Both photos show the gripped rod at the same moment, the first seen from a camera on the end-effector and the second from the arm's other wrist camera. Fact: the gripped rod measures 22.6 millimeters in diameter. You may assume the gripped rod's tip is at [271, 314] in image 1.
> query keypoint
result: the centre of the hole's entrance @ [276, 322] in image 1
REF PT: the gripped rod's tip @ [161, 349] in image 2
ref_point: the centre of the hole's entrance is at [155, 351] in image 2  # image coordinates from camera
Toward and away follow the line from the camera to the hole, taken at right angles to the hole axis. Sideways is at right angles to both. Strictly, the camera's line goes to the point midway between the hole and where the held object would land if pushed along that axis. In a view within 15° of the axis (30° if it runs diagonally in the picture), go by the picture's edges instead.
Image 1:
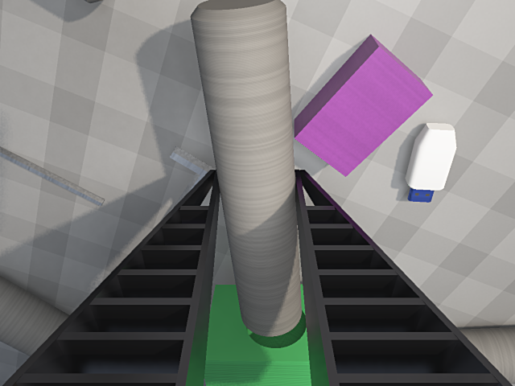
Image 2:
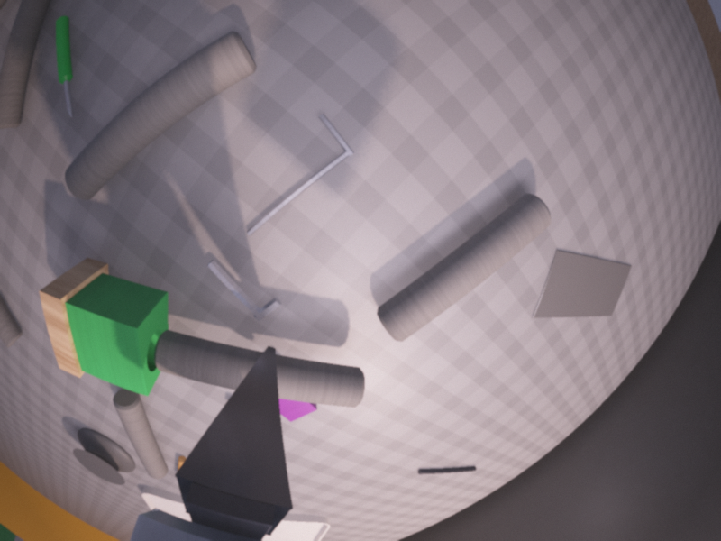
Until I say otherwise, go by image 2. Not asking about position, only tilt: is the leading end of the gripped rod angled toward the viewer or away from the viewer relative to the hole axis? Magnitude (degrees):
away, 1°

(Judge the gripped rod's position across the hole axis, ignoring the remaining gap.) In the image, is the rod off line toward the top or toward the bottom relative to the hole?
Toward the top

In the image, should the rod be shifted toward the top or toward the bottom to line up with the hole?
Toward the bottom

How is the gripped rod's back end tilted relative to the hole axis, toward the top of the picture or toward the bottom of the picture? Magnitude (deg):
0°

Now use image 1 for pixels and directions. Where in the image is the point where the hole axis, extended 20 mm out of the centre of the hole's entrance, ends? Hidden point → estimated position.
[273, 284]

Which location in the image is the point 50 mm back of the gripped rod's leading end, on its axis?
[259, 206]

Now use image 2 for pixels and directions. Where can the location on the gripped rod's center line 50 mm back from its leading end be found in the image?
[249, 371]

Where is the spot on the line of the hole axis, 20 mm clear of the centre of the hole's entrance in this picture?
[189, 360]

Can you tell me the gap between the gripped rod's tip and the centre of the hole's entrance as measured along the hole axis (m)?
0.0032 m

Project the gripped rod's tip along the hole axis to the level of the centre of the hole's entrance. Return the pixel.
[155, 347]

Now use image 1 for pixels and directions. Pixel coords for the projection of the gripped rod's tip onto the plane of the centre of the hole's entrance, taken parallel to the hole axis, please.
[272, 320]
